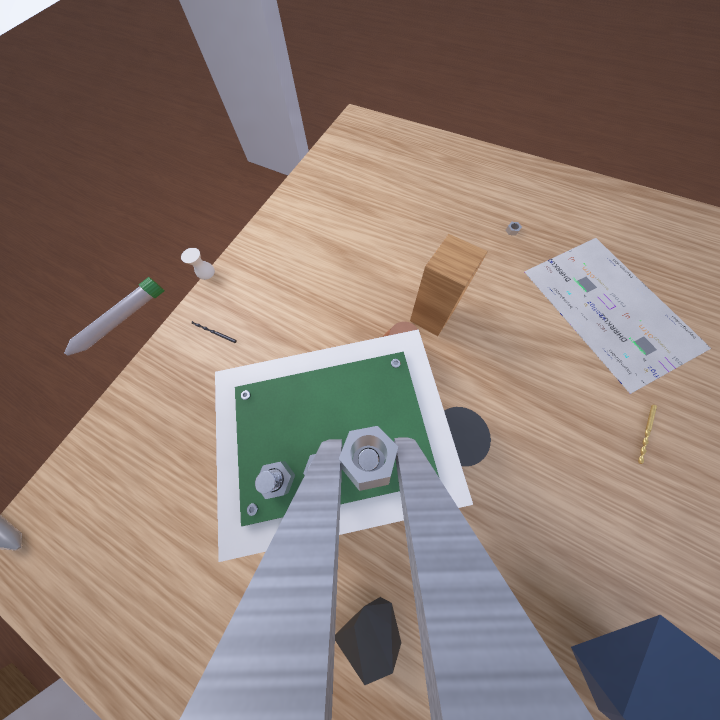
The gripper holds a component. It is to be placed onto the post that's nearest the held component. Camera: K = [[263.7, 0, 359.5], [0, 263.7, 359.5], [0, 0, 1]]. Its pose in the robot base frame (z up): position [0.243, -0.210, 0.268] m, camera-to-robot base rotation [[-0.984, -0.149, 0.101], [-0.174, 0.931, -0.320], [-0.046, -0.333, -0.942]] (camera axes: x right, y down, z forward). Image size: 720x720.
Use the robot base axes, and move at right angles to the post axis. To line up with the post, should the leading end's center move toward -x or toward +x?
+x

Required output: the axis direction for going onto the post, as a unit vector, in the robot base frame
[0.00, 0.00, -1.00]

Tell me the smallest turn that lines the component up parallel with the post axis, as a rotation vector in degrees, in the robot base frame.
[-21, -2, 0]

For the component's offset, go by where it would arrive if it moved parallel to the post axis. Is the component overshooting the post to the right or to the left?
right

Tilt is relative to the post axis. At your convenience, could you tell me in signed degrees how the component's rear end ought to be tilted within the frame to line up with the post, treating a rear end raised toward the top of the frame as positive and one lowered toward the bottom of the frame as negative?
-21°

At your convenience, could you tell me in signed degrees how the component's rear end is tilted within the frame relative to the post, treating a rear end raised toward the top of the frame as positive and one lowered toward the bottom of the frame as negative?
+21°

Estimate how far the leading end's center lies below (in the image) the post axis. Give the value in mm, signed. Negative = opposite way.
0.0

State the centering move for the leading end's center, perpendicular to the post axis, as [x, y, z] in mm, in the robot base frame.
[0.6, 0.1, 0.0]

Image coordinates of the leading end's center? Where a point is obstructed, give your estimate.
(368, 462)

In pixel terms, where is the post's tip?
(368, 459)

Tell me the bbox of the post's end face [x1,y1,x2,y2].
[358, 448, 378, 470]

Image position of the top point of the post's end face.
(368, 448)

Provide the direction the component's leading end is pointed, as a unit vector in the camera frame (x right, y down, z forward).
[0.02, 0.64, 0.76]

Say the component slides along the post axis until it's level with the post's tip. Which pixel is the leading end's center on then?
(370, 459)
